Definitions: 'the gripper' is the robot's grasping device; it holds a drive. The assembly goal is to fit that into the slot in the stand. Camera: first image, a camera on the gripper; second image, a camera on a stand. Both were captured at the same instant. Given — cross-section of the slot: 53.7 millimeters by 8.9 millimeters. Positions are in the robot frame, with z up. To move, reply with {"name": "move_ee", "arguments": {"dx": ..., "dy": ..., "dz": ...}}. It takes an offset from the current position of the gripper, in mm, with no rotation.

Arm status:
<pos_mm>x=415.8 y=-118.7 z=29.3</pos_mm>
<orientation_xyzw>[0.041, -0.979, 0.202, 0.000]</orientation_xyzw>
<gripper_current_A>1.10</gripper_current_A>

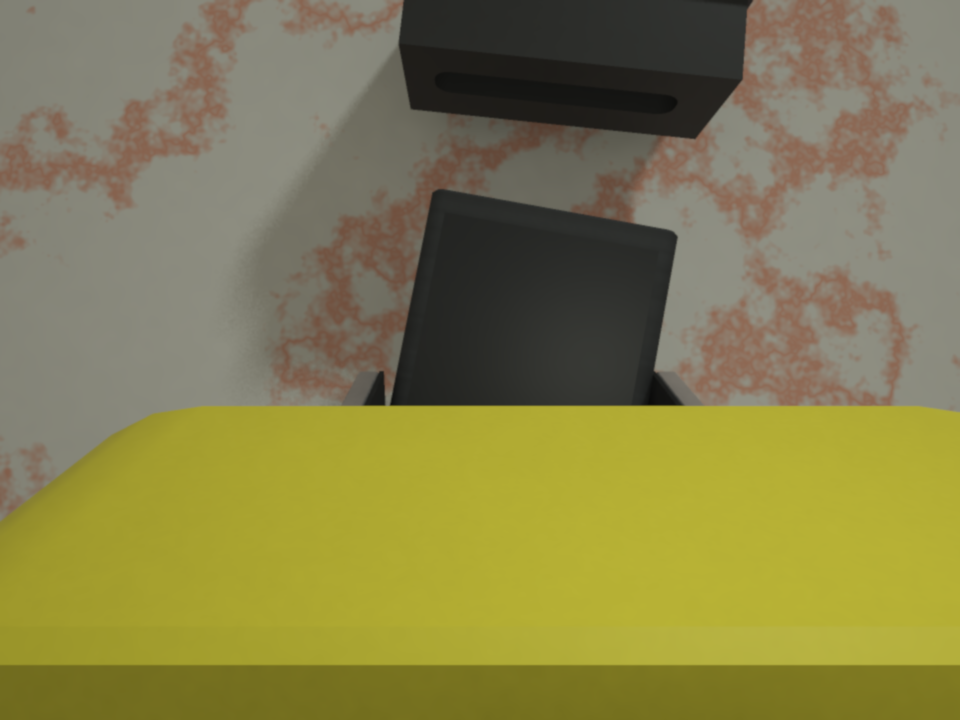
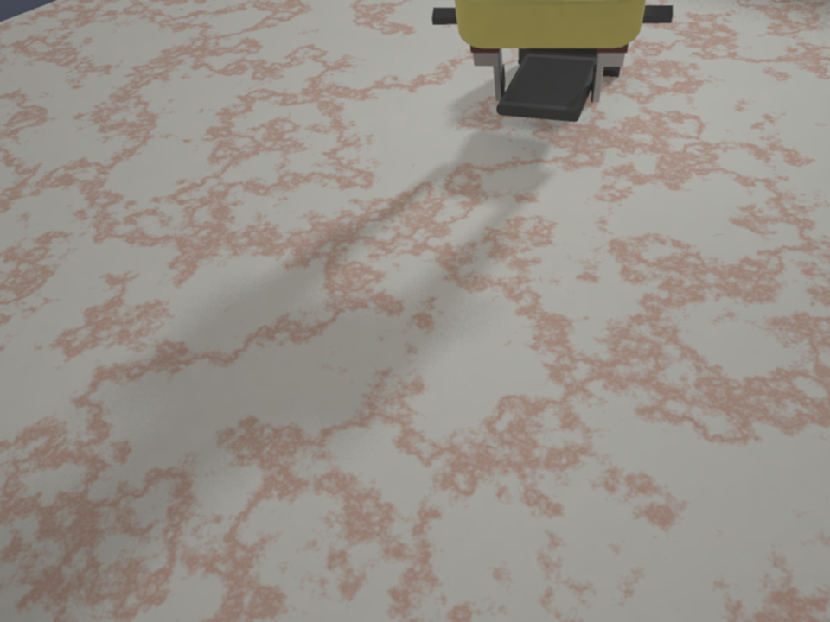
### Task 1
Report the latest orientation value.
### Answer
[0.041, -0.979, 0.202, 0.000]
